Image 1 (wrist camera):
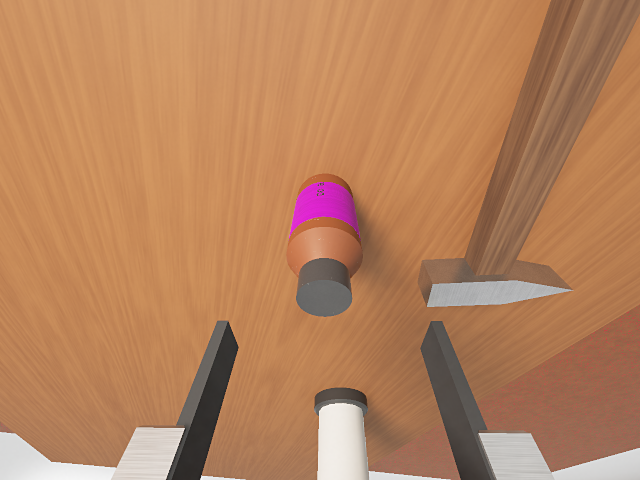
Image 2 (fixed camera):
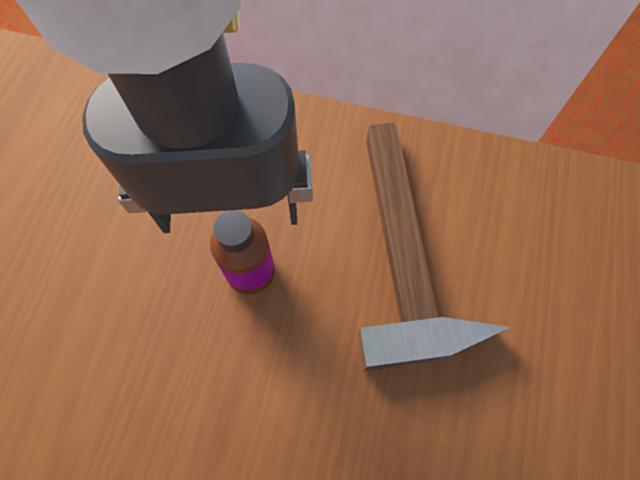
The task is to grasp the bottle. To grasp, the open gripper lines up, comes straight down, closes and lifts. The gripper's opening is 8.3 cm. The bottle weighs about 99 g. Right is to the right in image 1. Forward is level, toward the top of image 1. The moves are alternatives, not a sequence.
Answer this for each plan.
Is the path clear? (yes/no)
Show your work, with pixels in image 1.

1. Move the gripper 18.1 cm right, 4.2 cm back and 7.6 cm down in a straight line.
Path of the gripper's tip: (328, 334) to (564, 280)
Height above the table: 12.3 cm to 4.6 cm
After 5.2 cm, a finger hits the bottle at (330, 301).
Answer: no

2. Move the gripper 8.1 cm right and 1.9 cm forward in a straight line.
Path of the gripper's tip: (328, 334) to (539, 309)
Height above the table: 12.3 cm to 12.3 cm
Nothing is in the way.
Answer: yes

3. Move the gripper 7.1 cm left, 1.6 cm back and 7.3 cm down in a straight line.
Path of the gripper's tip: (328, 334) to (226, 252)
Height above the table: 12.3 cm to 4.9 cm
After 4.3 cm, a finger hits the bottle at (350, 282).
Answer: no
